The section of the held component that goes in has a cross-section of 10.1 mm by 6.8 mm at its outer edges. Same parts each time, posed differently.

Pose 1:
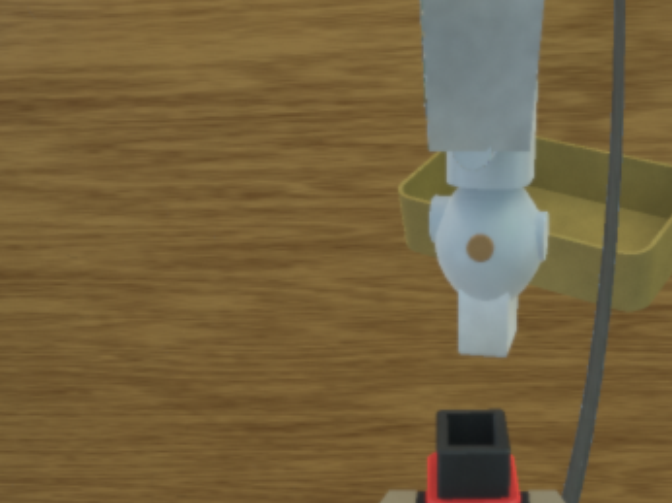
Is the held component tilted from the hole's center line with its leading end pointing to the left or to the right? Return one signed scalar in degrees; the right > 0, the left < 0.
0

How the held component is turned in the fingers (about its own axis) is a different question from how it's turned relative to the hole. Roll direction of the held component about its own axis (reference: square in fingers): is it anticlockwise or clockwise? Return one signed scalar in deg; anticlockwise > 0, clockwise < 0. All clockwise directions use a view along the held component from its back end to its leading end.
-13

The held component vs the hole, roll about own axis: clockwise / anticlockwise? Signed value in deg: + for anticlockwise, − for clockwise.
-12

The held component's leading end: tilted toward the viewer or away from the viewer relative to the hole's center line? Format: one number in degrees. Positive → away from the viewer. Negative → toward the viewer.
0
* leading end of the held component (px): (488, 343)
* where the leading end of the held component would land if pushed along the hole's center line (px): (487, 414)

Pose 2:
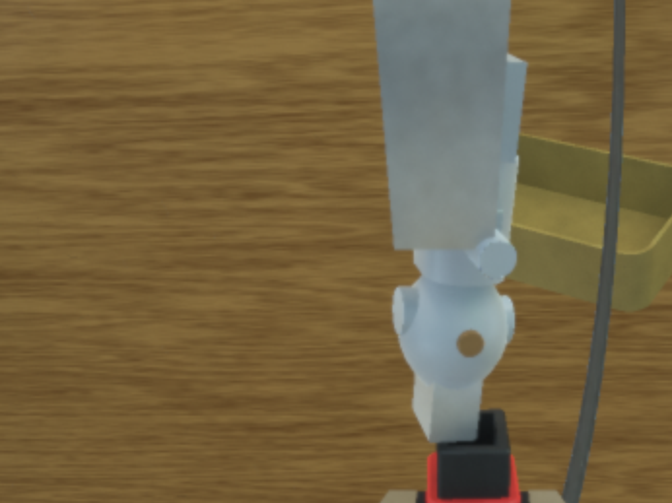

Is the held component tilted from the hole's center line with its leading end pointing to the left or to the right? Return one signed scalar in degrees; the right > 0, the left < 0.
-6

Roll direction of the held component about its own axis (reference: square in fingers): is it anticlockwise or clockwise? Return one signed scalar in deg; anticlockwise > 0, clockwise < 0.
14

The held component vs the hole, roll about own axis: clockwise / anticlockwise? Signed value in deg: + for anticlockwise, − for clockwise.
14

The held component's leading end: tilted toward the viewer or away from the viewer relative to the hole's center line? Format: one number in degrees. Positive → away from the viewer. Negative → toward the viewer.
2
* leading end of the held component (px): (443, 425)
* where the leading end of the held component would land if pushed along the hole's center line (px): (443, 429)

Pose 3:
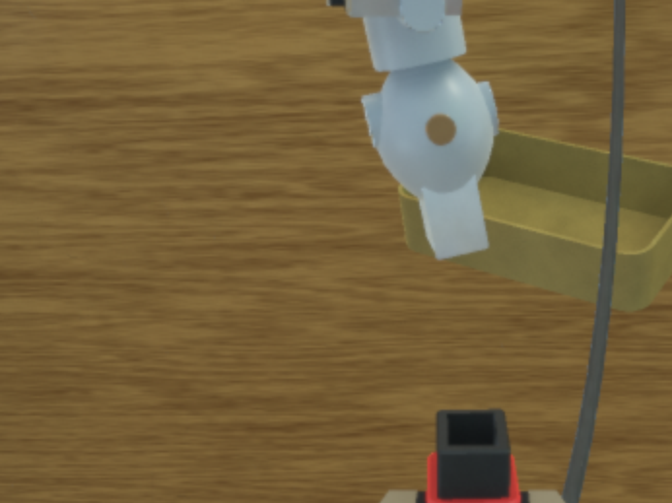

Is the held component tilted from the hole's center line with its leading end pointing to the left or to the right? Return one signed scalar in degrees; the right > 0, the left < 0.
11

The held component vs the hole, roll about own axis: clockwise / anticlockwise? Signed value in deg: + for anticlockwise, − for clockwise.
7

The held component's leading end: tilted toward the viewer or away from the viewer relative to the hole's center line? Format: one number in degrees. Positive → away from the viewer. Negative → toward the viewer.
1
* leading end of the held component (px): (457, 244)
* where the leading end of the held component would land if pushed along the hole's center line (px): (458, 430)

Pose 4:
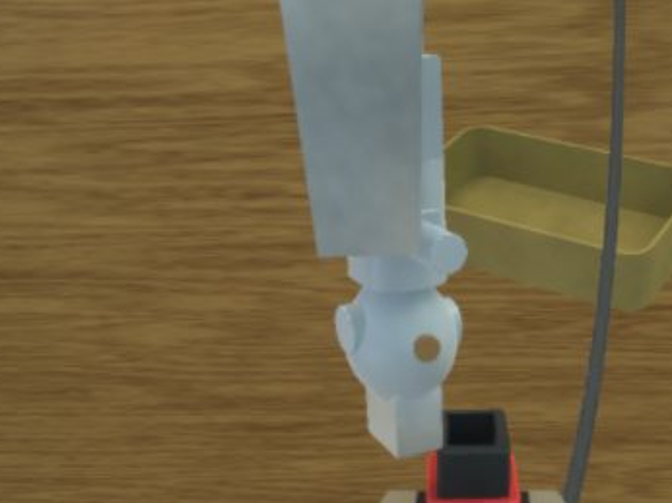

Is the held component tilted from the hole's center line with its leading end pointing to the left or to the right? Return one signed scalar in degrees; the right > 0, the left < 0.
1

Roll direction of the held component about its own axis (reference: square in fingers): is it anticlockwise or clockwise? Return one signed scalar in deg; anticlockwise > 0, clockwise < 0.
26

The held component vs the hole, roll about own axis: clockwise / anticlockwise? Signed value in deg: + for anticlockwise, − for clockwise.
26

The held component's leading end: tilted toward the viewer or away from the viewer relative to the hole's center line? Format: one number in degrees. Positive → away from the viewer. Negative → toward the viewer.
-2
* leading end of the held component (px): (405, 440)
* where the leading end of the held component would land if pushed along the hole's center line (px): (405, 442)

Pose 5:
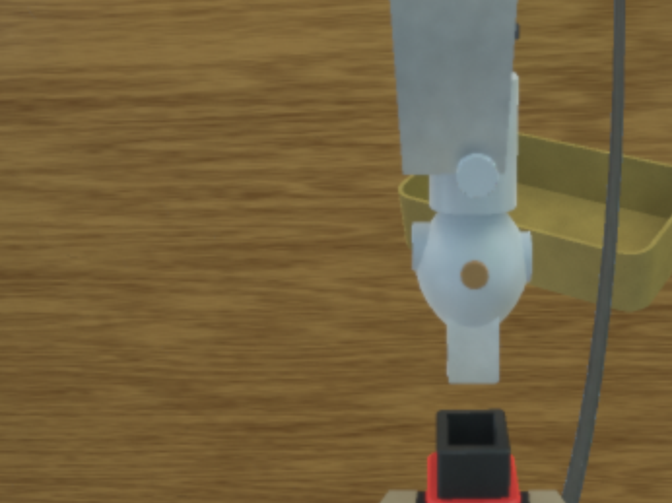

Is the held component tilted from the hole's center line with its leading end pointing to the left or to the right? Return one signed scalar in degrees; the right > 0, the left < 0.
0

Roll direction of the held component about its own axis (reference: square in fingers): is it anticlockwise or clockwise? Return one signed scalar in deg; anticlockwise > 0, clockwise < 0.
0

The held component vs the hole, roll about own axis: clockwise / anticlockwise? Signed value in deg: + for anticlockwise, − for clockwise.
0

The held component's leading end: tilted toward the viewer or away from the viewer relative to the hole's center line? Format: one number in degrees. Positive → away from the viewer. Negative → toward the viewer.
0
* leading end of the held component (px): (472, 369)
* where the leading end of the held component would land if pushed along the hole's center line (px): (472, 428)

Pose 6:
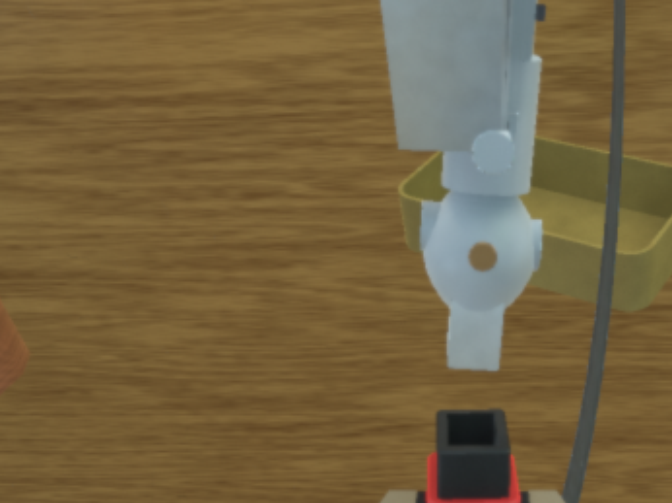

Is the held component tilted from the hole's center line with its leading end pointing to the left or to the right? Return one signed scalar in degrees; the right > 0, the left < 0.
-4

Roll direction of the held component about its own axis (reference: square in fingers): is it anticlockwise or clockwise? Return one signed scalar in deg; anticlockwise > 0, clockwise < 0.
11

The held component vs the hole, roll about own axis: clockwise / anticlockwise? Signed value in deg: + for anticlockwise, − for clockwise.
-1

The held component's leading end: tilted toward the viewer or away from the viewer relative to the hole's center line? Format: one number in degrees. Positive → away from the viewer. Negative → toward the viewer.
-1
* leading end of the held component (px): (472, 356)
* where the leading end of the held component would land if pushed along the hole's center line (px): (472, 433)

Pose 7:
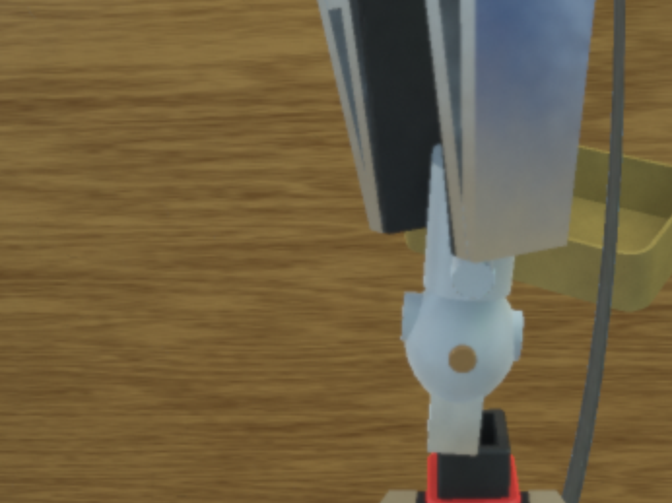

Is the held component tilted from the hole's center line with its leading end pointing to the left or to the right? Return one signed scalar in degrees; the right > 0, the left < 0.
-5

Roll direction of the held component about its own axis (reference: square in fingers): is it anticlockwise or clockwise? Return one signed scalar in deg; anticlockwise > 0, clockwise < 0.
-27

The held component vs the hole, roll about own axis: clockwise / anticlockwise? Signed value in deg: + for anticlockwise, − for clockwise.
-1

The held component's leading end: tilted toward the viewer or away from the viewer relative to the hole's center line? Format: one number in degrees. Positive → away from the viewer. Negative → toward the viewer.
5
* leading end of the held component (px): (452, 434)
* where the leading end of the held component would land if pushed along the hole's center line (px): (452, 440)

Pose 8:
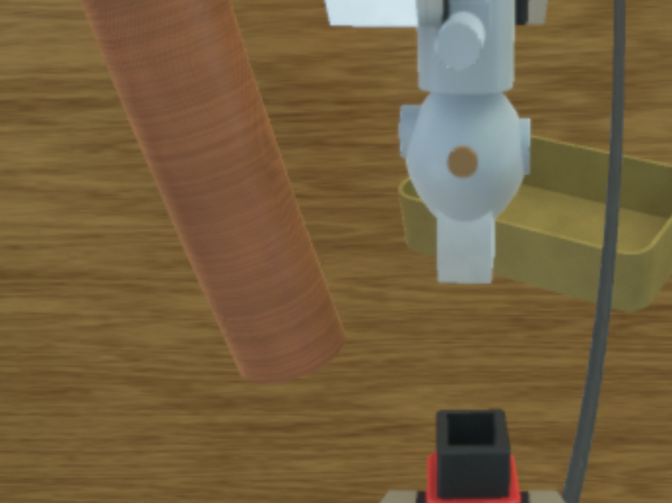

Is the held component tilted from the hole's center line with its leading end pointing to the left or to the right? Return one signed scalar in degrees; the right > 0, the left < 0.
0

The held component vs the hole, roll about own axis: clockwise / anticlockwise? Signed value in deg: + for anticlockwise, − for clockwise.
-5

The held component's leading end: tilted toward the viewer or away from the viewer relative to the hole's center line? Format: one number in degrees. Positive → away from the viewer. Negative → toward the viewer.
4
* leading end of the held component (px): (466, 269)
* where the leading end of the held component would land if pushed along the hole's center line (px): (467, 438)
